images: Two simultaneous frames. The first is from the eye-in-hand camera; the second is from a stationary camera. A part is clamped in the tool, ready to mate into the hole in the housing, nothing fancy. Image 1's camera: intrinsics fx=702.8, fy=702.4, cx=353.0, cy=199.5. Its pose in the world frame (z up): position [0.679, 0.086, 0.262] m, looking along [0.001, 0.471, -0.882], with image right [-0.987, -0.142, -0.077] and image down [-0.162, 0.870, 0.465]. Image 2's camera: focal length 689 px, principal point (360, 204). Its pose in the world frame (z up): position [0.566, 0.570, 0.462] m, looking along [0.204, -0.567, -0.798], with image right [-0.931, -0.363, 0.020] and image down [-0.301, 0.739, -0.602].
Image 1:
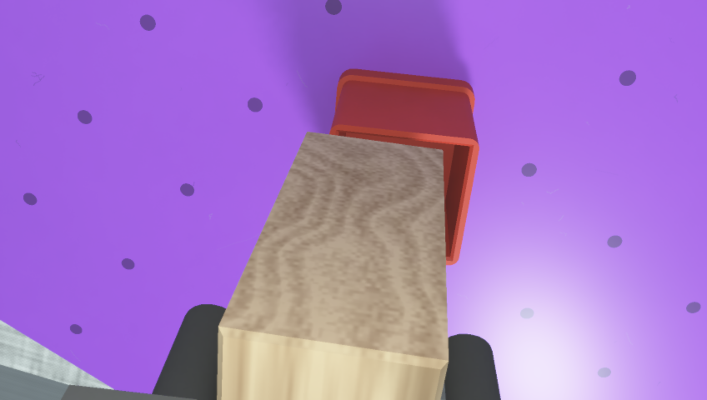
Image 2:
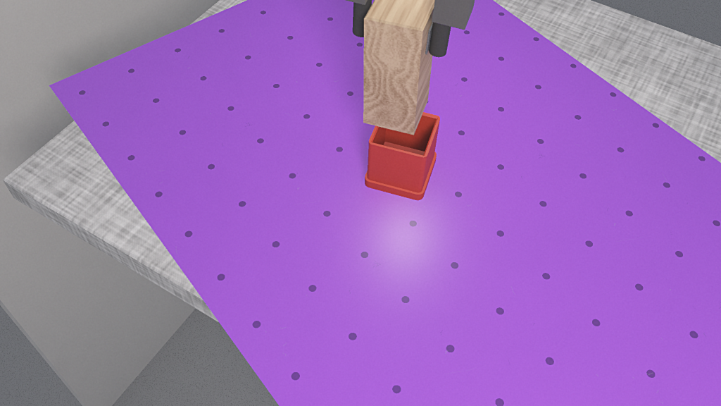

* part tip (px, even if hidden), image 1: (367, 199)
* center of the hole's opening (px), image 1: (396, 198)
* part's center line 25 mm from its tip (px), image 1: (359, 238)
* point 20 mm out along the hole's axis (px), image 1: (395, 228)
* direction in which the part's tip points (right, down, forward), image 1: [0.10, -0.44, 0.89]
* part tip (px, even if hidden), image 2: (396, 112)
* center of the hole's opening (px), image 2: (405, 129)
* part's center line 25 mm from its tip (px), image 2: (397, 88)
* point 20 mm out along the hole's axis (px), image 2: (406, 112)
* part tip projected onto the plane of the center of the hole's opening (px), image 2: (395, 122)
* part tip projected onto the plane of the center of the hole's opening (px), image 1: (369, 182)

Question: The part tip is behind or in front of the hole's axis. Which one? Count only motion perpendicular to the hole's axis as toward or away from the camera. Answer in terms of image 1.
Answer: in front

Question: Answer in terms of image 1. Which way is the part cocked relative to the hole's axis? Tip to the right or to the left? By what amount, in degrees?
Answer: 2° right

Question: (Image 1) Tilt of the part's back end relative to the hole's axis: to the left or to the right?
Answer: left

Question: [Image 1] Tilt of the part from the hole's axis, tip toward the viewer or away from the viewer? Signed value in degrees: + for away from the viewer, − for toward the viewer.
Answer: +1

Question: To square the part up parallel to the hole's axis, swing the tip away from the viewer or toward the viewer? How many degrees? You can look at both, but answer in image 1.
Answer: 1° toward

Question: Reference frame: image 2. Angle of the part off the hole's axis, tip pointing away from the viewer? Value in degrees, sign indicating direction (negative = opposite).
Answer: -2

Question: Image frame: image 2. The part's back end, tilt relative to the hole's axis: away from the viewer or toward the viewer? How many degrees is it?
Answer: 2° away
